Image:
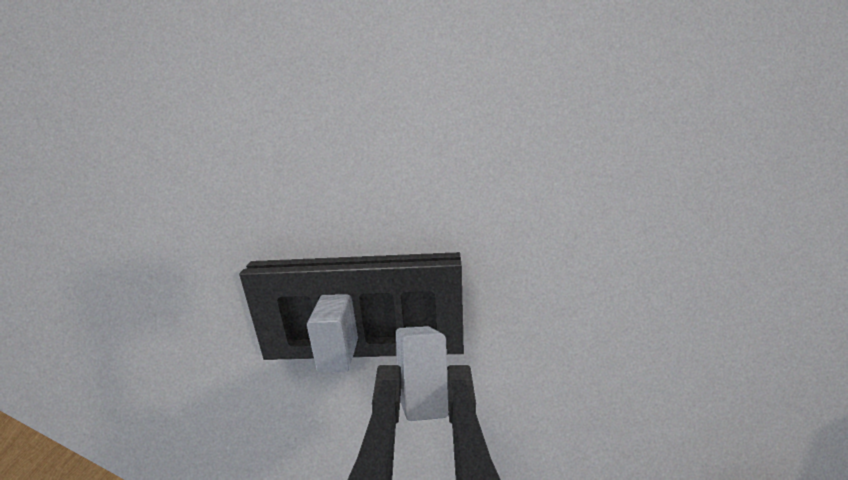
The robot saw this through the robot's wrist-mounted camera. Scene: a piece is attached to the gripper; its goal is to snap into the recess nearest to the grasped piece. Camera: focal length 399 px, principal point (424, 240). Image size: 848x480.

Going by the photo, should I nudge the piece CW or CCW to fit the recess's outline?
Nudge it 3.2° CCW.
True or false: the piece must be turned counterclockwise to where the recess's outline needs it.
True
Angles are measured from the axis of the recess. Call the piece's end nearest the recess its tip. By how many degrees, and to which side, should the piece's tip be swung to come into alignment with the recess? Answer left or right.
8.5 degrees, right
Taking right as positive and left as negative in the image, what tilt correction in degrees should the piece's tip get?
8.5°
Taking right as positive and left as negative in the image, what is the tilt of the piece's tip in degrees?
-8.5°
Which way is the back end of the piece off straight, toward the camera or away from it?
Toward the camera, by 32.0°.
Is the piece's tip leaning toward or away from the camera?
It's leaning away from the camera.
